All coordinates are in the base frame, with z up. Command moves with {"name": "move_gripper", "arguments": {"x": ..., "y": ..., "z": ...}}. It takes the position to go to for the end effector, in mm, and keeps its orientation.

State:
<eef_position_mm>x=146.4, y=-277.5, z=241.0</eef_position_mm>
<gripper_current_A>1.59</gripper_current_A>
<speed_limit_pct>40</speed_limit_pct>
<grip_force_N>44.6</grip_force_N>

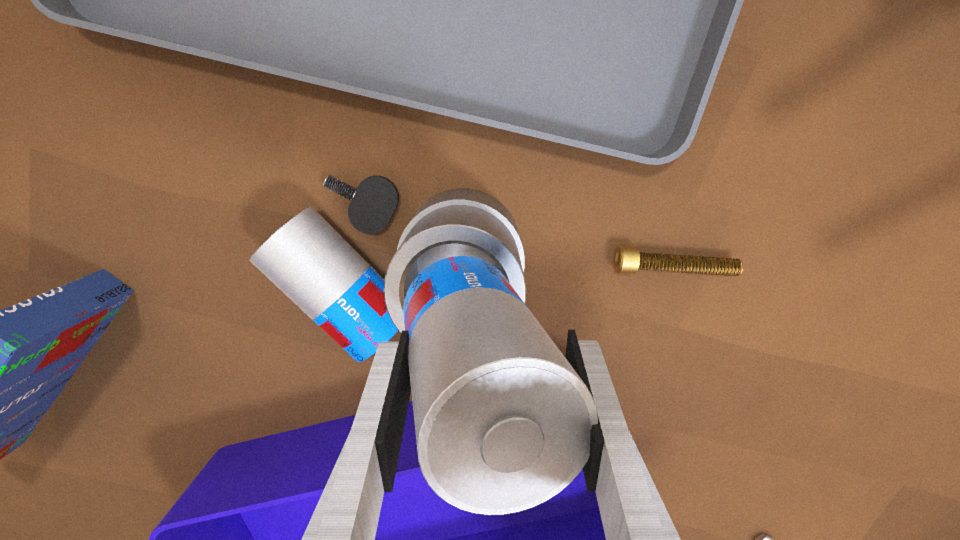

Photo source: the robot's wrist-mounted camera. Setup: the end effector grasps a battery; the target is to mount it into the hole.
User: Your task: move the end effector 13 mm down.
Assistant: {"name": "move_gripper", "arguments": {"x": 146.4, "y": -277.5, "z": 228.0}}
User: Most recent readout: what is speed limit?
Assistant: 40%
